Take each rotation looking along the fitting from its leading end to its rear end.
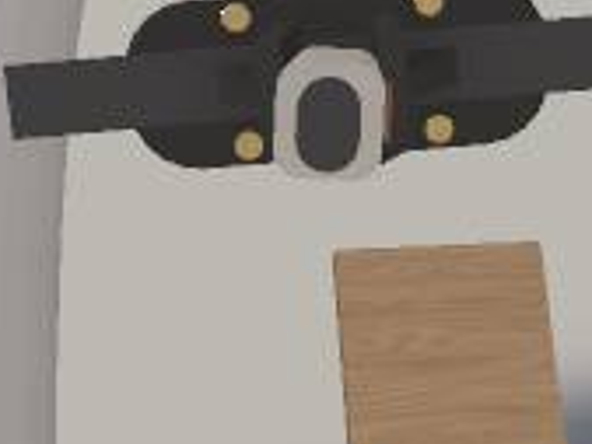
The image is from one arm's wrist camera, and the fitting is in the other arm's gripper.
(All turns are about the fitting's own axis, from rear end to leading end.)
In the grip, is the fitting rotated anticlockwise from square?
no
